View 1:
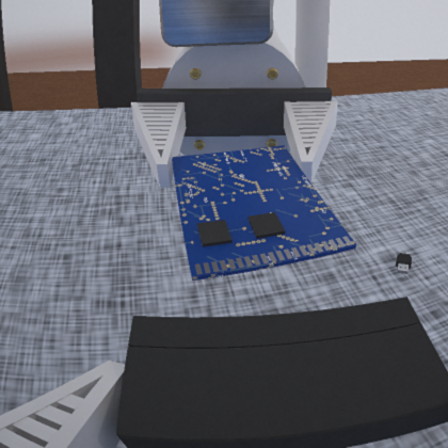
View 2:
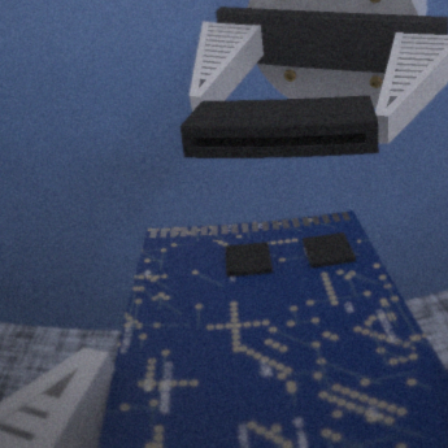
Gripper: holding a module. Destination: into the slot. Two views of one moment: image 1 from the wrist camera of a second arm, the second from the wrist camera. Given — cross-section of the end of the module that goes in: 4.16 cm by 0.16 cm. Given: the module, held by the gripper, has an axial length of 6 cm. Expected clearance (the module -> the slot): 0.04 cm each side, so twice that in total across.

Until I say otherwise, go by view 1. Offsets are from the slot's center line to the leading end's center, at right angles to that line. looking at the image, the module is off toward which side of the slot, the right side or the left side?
the right side
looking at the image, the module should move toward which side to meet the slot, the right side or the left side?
the left side
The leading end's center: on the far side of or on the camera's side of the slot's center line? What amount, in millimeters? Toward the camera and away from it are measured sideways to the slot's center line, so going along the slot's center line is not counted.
8.6 mm to the far side
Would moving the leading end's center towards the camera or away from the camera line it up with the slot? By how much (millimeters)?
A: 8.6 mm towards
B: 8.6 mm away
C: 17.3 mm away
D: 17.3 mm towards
A
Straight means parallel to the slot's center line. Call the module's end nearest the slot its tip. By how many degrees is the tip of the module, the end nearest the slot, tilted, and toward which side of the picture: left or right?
11.0° to the right
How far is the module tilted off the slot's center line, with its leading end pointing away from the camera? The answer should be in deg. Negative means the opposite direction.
+1.2
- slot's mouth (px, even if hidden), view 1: (273,327)
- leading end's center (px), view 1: (278,264)
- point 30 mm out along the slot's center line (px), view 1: (259,228)
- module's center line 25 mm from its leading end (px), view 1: (252,207)
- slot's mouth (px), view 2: (278,142)
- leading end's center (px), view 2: (251,225)
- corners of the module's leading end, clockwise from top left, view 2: (148,227), (351,209), (352,216), (149,234)
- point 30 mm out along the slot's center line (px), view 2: (263,198)
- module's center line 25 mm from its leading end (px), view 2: (261,299)
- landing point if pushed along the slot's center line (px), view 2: (265,173)
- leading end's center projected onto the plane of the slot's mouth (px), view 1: (295,350)
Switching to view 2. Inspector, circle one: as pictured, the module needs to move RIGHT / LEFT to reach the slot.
Right
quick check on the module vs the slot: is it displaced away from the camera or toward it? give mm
away from the camera, 9.1 mm
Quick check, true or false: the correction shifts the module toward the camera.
True
